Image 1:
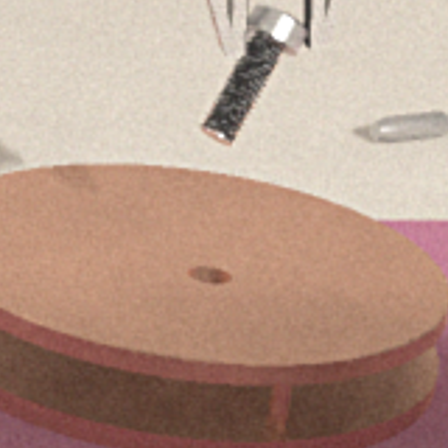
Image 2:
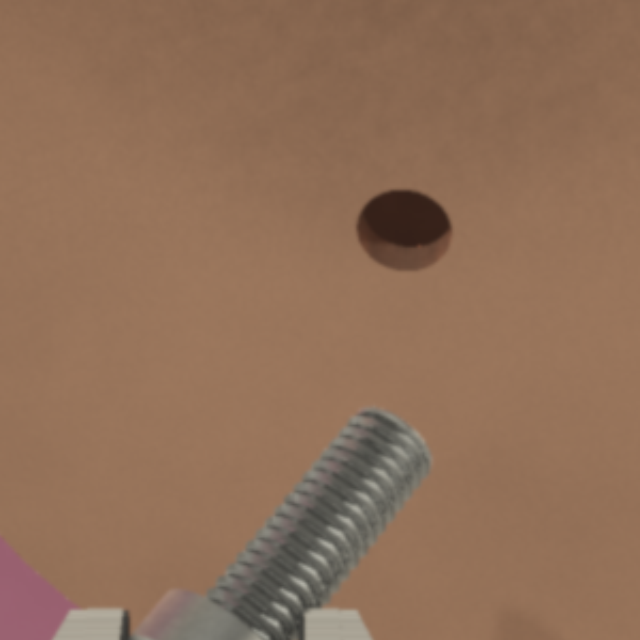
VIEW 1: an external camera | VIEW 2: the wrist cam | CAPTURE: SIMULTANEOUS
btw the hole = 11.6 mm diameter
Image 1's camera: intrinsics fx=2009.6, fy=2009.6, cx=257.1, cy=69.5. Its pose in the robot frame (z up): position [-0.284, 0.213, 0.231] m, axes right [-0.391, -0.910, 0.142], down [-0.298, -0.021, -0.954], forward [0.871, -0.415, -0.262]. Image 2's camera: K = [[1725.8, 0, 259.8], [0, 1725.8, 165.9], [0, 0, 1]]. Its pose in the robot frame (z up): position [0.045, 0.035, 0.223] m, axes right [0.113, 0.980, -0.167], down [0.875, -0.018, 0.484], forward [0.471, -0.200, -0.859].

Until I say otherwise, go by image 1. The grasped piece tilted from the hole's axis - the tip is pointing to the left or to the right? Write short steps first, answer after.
Tip at (215, 137)
30 mm back along its center line: (272, 35)
If it were straight, that would be at (231, 23)
The difference has a component of 42.3 px to the right
At about 3.98 px/mm, that's 42.3 / 3.98 = 10.6 mm
Its back end leans asin(10.6 / 30) = 21° that way, so its tip points to the left
Final answer: Left
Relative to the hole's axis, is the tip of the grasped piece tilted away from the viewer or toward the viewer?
Toward
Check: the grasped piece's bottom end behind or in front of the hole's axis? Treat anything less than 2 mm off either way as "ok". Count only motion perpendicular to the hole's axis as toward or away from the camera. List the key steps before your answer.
Image 1: tip at (215, 137), hole at (209, 275)
Image 2: tip at (395, 439), hole at (404, 230)
Let g be the gap along the axis, d the offset away from image 1's camera, and s the offset to the right in image 1
s ≈ -3.5 mm
In image 1 it looks 34.3 mm out along the axis: 0.93 g + 0.36 d = 34.3
In image 2 it looks 21.4 mm out along the axis: 0.52 g + 0.83 d - 0.17 s = 21.4
Solving: g = 35.9 mm, d = 2.6 mm
Final answer: Behind
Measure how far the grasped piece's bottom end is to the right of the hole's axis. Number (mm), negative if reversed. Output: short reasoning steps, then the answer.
Tip at (215, 137), hole at (209, 275)
Gap along the axis ≈ 35.9 mm
Pushed straight in, it lands at (196, 269)
Its miss has a component of 13.8 px to the left
Scale that way ≈ 3.91 px/mm
Offset = 13.8 / 3.91 = 3.5 mm
Final answer: -3.5
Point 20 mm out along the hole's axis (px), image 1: (220, 201)
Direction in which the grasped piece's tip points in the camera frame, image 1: [-0.48, 0.86, -0.18]
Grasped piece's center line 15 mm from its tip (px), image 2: (310, 543)
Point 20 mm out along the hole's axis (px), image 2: (387, 324)
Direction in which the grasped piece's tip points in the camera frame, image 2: [0.60, -0.61, 0.52]
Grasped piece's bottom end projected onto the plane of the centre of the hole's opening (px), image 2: (424, 256)
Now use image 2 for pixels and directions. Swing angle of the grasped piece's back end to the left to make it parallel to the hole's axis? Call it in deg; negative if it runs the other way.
-26
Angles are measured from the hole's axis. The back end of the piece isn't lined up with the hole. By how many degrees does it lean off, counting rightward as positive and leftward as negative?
-26°
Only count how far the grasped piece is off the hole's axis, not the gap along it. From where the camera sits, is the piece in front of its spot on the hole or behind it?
behind
